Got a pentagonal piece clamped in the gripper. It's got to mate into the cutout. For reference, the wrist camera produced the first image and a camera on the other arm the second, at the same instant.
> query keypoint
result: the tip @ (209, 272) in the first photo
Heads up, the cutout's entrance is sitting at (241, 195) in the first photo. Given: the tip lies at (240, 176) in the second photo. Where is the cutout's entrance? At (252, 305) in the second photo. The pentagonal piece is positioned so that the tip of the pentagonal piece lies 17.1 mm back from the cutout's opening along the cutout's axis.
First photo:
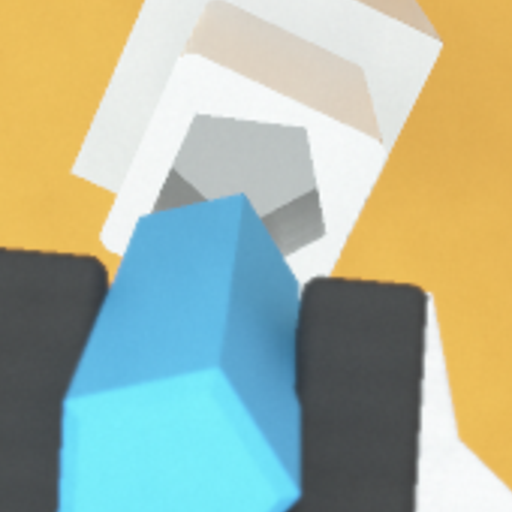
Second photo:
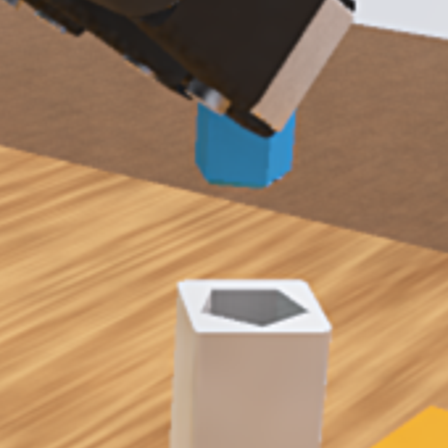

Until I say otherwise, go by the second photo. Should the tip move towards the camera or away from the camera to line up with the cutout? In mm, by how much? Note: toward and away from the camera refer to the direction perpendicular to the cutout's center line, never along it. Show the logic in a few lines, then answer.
The second photo: tip at (240, 176), cutout at (252, 305)
The first photo: tip at (209, 272), cutout at (241, 195)
Let g be the gap along the axis, d the offset away from the second photo's camera, and s the offset to the right in the second photo
s ≈ -2.6 mm
In the second photo it looks 16.0 mm out along the axis: 0.93 g + 0.36 d = 16.0
In the first photo it looks -1.5 mm across the axis (right is positive): -0.89 d + 0.46 s = -1.5
Solving: g = 17.1 mm, d = 0.3 mm
Answer: 0.3 mm towards
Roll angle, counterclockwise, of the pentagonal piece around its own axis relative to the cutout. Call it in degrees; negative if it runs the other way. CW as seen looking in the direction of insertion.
20
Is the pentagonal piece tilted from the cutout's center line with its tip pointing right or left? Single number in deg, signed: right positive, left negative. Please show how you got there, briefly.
Tip at (240, 176)
10 mm back along its center line: (245, 97)
If it were straight, that would be at (245, 97)
The difference has a component of 0.0 px right
At about 8.15 px/mm, that's 0.0 / 8.15 = 0.0 mm
Its back end leans asin(0.0 / 10) = 0° that way
Answer: 0
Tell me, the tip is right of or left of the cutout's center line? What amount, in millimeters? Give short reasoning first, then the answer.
Tip at (240, 176), cutout at (252, 305)
Gap along the axis ≈ 17.1 mm
Pushed straight in, it lands at (232, 303)
Its miss has a component of 20.3 px left
Scale that way ≈ 7.73 px/mm
Offset = 20.3 / 7.73 = 2.6 mm
Answer: 2.6 mm left
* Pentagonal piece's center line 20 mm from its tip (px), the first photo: (193, 354)
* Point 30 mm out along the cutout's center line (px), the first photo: (227, 293)
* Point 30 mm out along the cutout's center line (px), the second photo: (268, 75)
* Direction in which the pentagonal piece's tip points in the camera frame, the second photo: [-0.03, 0.90, 0.43]
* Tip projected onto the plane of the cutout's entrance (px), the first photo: (220, 219)
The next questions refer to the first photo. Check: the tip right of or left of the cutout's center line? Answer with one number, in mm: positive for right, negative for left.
-1.8
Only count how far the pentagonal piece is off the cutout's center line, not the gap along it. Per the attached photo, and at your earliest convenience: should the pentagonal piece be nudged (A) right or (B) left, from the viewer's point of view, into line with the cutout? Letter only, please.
A
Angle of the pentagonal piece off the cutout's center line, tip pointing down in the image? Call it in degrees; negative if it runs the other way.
0
